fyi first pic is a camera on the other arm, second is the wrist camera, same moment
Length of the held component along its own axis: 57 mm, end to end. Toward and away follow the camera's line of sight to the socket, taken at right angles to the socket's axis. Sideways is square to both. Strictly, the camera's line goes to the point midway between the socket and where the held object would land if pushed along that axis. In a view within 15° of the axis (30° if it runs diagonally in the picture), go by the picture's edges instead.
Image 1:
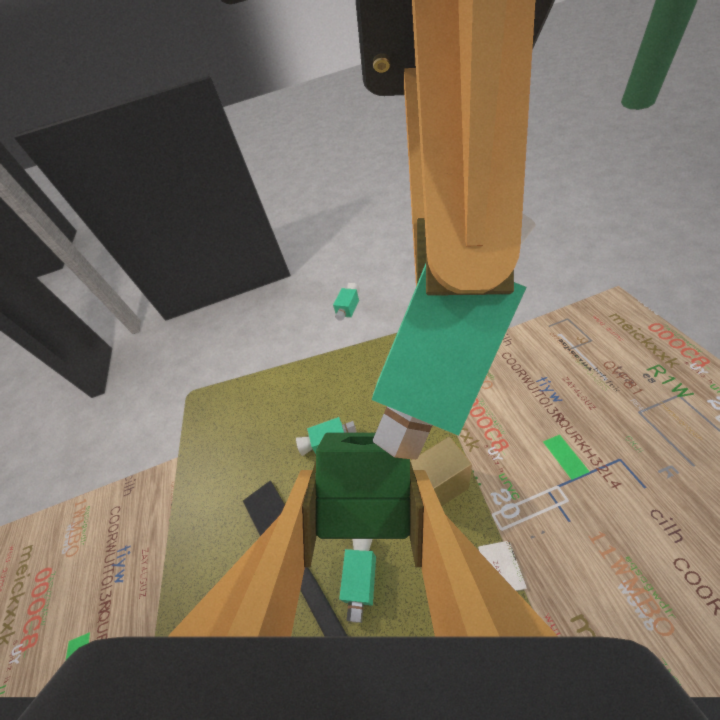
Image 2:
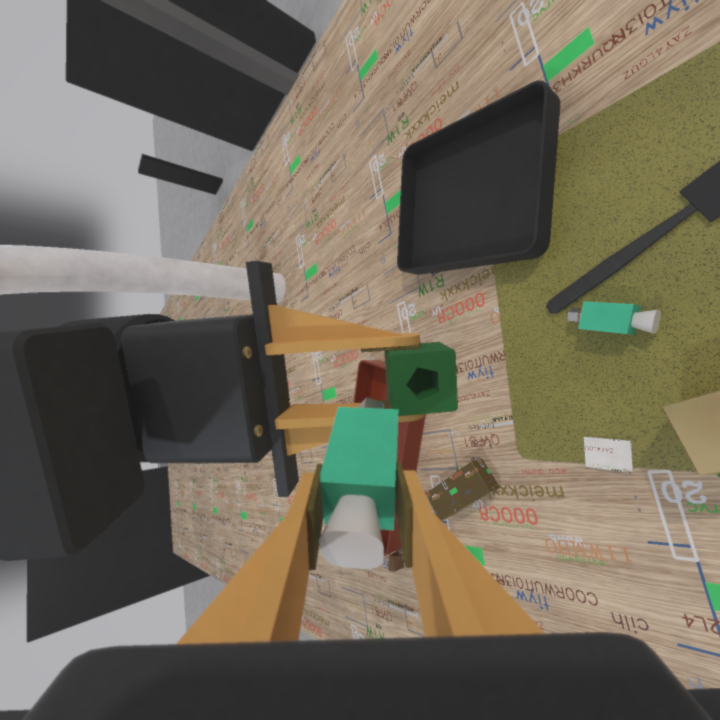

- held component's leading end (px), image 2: [371, 408]
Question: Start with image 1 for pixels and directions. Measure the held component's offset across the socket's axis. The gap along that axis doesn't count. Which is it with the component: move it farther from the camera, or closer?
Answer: Move it farther from the camera, 21 mm.
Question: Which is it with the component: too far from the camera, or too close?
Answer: Too close to the camera, 21 mm.
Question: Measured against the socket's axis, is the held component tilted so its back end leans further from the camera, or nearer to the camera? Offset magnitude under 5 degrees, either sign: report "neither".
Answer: nearer
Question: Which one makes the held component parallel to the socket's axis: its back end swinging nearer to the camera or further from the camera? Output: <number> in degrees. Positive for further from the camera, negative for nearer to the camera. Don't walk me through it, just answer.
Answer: 9
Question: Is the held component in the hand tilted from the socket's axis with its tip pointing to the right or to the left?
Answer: left
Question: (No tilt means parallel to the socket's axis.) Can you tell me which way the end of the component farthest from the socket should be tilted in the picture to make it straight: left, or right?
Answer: Left
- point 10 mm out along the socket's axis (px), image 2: [428, 389]
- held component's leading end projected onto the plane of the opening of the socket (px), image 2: [371, 406]
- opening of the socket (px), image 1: [362, 440]
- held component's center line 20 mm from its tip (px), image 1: [426, 372]
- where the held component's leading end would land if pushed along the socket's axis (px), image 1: [394, 458]
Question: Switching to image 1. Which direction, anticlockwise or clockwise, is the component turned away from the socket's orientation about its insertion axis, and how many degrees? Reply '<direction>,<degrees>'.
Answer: clockwise,4
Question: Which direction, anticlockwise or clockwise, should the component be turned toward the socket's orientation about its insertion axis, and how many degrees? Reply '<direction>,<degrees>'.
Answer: anticlockwise,4
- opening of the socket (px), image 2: [423, 383]
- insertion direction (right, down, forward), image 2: [-0.02, -0.17, 0.98]
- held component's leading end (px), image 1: [394, 448]
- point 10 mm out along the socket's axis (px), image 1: [362, 406]
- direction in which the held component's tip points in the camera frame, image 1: [-0.37, 0.92, 0.15]
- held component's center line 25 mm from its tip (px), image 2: [364, 456]
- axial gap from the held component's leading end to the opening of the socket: 2 mm
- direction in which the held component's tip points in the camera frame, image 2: [0.11, -0.53, 0.84]
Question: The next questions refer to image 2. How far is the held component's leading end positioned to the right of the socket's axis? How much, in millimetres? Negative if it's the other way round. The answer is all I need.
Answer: -23
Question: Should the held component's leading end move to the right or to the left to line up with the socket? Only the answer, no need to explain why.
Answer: right
